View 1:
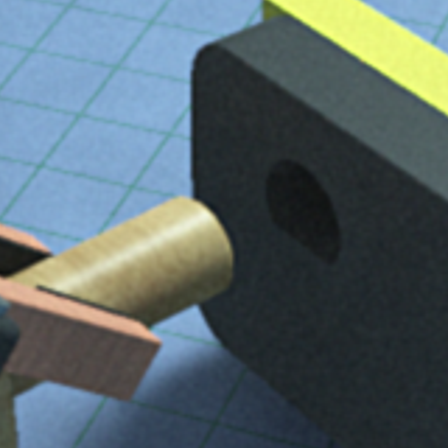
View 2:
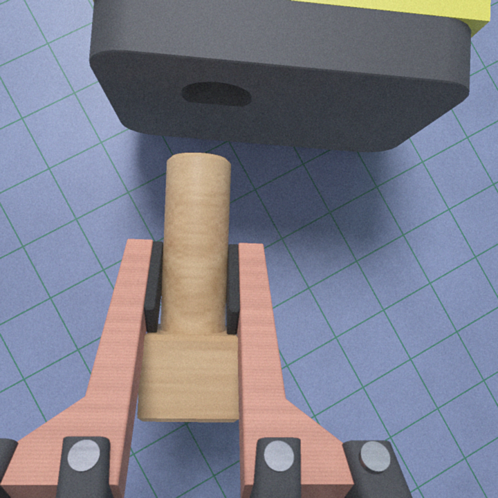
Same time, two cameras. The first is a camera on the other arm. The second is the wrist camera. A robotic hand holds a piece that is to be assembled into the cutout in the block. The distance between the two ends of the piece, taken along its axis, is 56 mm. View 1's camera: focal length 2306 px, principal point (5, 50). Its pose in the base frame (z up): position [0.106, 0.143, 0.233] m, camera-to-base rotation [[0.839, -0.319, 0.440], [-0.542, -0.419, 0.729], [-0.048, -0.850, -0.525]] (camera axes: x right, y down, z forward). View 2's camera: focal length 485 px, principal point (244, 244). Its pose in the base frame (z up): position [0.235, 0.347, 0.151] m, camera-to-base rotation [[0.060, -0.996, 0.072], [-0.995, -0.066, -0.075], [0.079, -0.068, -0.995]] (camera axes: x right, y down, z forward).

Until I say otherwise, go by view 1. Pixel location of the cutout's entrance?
(302, 215)

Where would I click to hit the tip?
(204, 242)

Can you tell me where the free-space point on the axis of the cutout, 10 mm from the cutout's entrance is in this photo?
(245, 240)

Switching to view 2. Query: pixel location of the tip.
(199, 159)

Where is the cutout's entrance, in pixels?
(216, 96)

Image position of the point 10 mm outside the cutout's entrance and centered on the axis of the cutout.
(213, 139)

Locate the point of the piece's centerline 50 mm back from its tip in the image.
(190, 381)

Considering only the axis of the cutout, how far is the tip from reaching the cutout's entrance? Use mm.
15.0 mm

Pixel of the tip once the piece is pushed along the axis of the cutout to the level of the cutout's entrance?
(203, 95)

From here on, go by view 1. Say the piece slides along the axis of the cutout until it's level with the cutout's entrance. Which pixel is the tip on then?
(289, 204)

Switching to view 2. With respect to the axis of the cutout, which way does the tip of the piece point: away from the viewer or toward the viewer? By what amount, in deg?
toward, 1.3°

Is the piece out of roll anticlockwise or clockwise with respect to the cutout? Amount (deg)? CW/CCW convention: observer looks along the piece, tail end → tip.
0.0°

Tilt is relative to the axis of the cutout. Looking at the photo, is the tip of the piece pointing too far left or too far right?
It's pointing too far left.

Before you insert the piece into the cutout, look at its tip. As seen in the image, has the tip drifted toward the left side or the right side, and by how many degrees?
The left side, 1.7 degrees
